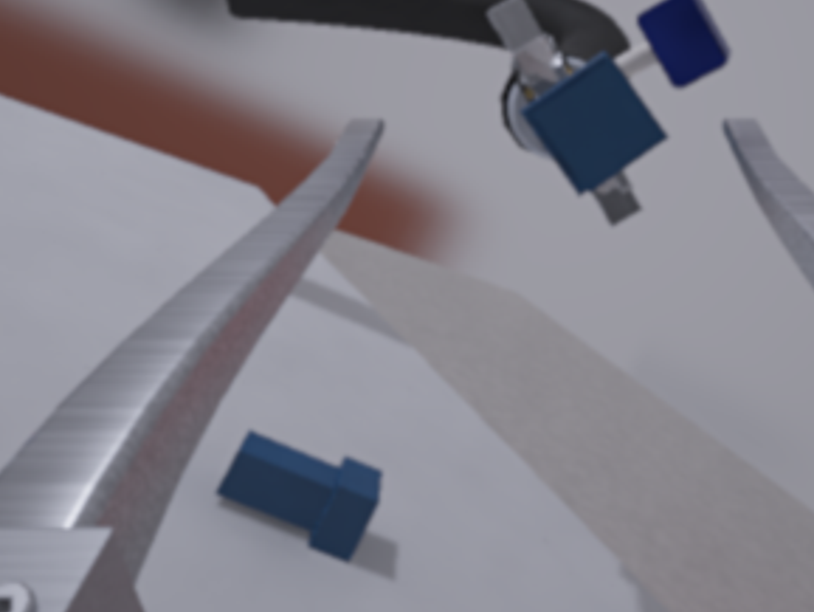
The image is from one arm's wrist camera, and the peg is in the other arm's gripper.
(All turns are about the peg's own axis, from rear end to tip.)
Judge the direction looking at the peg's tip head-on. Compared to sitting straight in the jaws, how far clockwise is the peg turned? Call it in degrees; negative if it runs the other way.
-5
